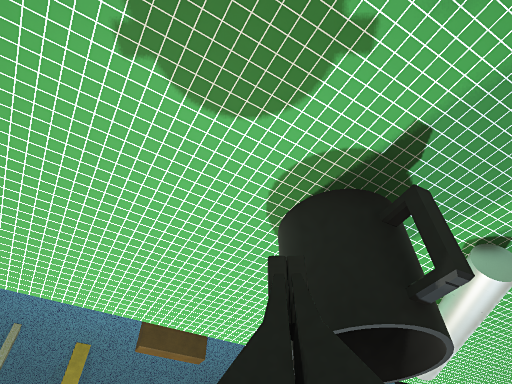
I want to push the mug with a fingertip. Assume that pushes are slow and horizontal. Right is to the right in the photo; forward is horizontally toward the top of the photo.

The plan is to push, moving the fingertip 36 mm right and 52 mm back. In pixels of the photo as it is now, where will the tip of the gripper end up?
(351, 323)

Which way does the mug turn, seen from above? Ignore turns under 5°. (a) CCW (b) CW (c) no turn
c

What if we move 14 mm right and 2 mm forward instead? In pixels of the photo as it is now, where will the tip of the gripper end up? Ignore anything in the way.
(321, 261)

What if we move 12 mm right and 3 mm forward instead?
(315, 260)

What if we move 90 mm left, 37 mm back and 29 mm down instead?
(109, 259)

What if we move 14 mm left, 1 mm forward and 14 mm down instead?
(250, 235)
